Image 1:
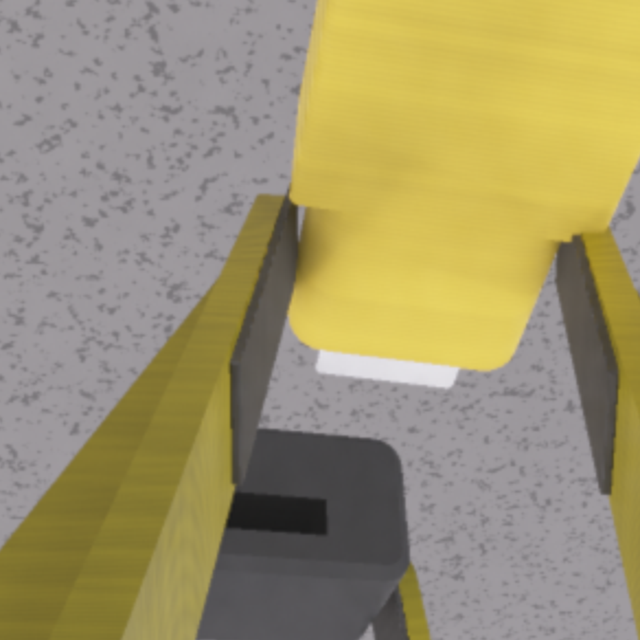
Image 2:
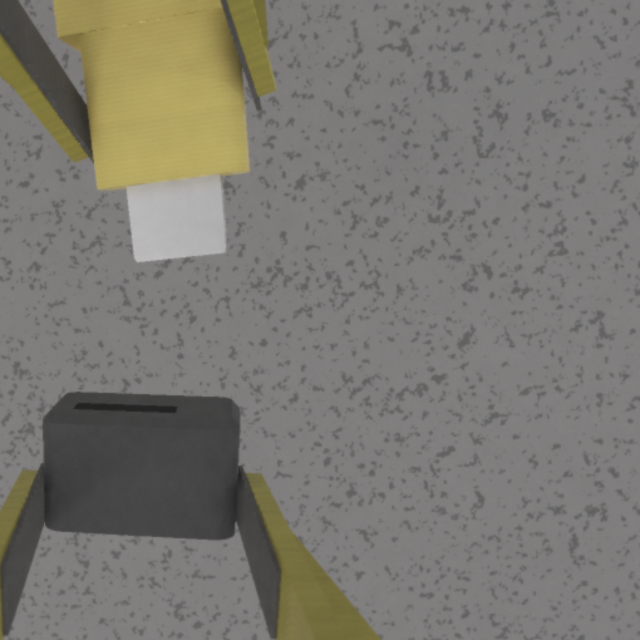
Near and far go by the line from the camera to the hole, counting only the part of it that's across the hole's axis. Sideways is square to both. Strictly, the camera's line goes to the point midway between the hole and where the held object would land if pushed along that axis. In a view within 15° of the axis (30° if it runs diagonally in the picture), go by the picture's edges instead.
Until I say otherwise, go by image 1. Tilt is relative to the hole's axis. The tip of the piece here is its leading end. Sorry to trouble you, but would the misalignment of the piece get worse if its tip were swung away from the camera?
Yes
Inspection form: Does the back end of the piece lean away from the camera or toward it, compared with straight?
The back end leans 4° toward the camera.
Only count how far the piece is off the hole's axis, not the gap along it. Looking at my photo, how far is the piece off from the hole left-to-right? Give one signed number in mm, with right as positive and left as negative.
+5.2 mm
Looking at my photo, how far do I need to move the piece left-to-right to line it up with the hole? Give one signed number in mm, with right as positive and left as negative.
-5.2 mm
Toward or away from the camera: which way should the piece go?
Toward the camera
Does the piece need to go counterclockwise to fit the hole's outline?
Yes
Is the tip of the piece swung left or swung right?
It's swung right.
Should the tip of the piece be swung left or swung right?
It should be swung left.
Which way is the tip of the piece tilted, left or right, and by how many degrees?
Right, 6 degrees
